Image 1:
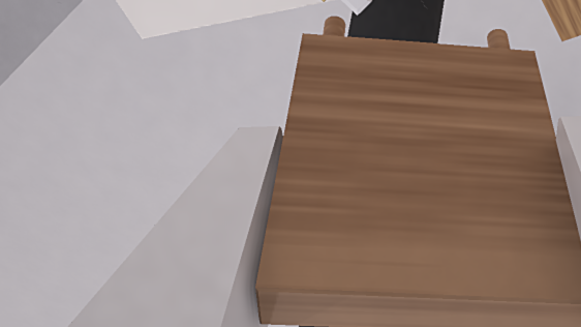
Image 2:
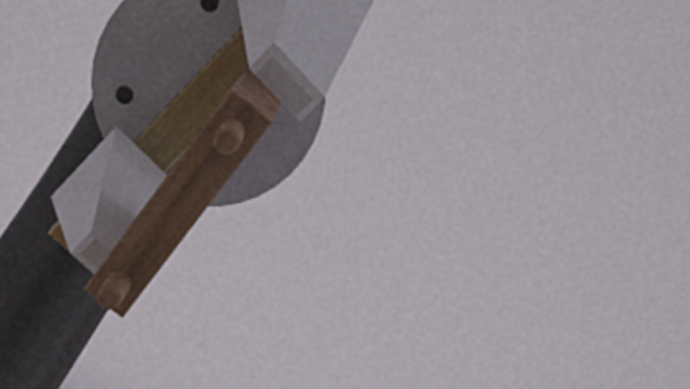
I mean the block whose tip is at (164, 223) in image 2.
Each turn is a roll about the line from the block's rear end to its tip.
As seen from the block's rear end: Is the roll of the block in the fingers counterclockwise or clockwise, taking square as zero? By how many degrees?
Clockwise, 8°
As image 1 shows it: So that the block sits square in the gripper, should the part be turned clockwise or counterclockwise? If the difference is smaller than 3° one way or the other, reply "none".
Counterclockwise
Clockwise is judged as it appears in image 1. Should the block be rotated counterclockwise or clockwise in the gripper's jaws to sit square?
Counterclockwise
